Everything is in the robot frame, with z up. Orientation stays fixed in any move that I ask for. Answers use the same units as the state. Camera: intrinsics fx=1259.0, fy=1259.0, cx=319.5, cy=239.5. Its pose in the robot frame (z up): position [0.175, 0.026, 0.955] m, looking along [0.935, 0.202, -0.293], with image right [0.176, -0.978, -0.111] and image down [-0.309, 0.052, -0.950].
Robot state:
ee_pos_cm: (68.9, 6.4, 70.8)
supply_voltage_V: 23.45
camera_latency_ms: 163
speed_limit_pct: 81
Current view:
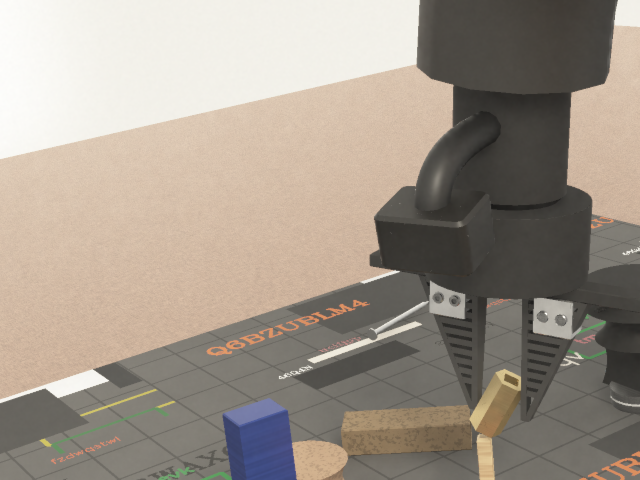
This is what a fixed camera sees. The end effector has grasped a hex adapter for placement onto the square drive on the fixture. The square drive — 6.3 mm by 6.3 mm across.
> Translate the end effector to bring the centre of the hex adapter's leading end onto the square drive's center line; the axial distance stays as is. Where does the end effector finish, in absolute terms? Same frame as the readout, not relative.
(68.8, 6.5, 70.8)
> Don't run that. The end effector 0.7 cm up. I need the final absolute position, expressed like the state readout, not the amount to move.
(68.9, 6.4, 71.5)
